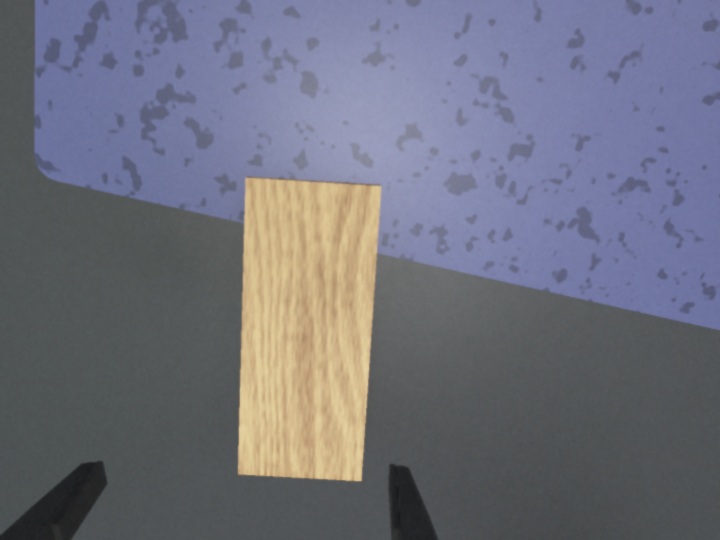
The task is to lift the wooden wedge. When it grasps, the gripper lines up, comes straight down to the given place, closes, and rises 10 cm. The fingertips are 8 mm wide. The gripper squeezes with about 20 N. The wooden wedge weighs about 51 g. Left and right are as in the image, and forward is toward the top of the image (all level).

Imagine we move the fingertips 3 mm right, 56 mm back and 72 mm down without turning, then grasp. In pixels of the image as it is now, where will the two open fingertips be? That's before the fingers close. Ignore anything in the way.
[215, 455] and [385, 457]

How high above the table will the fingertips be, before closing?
9 mm

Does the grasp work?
No
